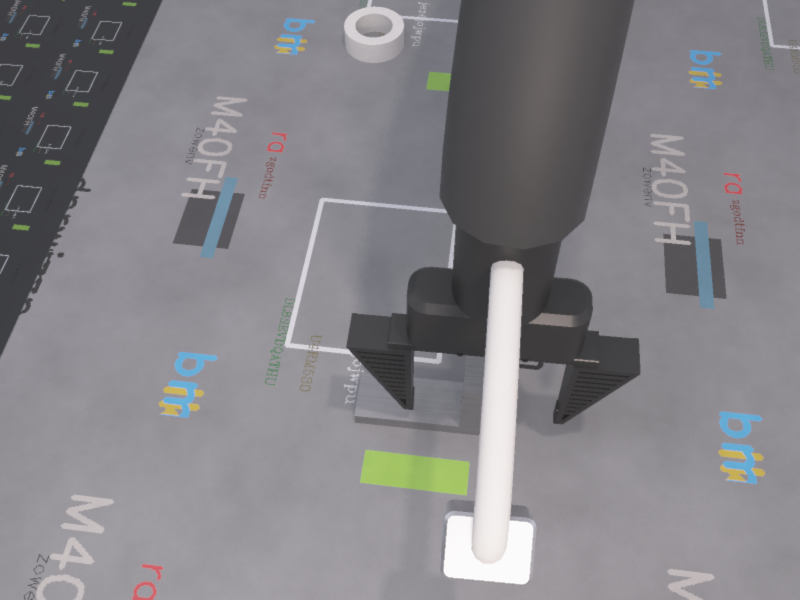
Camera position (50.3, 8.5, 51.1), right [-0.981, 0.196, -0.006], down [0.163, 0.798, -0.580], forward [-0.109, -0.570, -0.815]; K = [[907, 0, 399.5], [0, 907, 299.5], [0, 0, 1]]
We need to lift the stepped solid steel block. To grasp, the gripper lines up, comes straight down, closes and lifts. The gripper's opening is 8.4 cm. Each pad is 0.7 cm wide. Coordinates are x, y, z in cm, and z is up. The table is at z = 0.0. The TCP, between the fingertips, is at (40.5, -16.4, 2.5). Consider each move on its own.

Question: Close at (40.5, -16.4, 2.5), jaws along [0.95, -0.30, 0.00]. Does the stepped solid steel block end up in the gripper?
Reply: Yes.

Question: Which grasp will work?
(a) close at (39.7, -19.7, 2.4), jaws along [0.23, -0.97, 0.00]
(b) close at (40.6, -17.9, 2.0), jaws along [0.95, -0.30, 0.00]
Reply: (b)

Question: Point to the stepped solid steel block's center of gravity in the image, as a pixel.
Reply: (456, 396)
